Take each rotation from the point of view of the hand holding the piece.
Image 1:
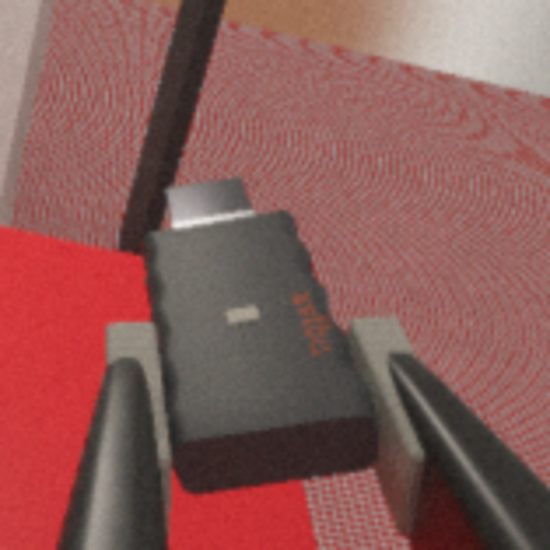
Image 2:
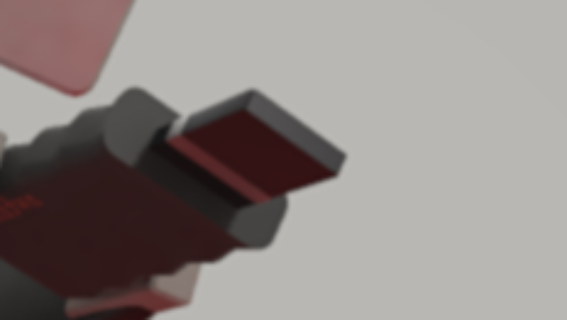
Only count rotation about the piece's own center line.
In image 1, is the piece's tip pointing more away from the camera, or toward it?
away

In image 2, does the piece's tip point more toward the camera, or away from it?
toward

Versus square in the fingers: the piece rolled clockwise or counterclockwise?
counterclockwise
